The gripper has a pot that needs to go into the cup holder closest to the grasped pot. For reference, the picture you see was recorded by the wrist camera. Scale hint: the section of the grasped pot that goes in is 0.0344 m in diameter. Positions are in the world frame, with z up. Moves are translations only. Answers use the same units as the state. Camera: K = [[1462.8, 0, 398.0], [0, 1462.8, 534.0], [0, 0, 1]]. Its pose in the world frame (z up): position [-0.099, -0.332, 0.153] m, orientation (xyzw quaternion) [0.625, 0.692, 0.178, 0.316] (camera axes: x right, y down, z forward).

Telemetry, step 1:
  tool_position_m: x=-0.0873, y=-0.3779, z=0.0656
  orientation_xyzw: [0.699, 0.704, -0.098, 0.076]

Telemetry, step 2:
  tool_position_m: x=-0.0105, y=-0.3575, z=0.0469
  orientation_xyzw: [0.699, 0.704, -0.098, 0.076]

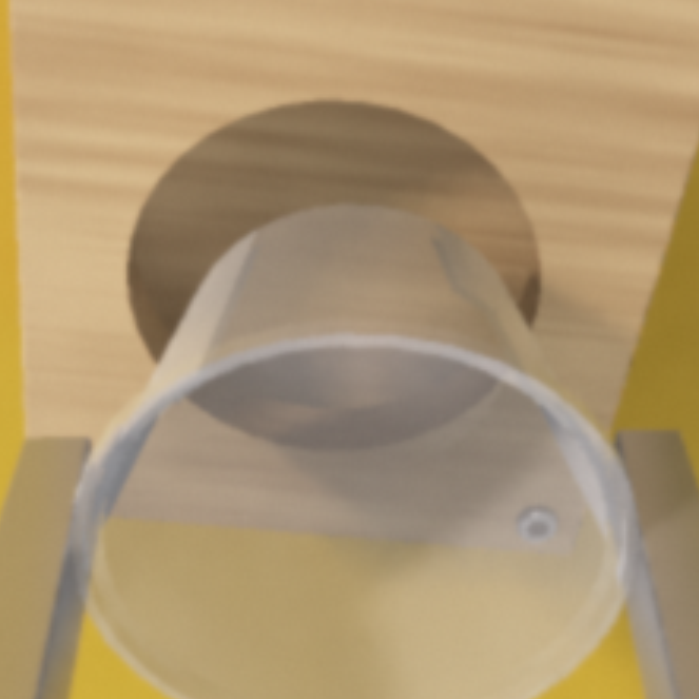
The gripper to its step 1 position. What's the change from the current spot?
x=-0.0768, y=-0.0204, z=0.0187
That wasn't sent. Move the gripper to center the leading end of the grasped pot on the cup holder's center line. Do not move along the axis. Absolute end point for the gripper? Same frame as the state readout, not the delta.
x=-0.0163, y=-0.3593, z=0.0475
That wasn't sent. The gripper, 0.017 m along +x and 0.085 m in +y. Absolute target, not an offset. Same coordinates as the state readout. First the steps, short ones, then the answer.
Now at x=-0.0105, y=-0.3575, z=0.0469
Move by x=0.0170, y=0.0850, z=0.0000
x: -0.0105 + 0.0170 = 0.0065
y: -0.3575 + 0.0850 = -0.2725
z: 0.0469 + 0.0000 = 0.0469
Answer: x=0.0065, y=-0.2725, z=0.0469
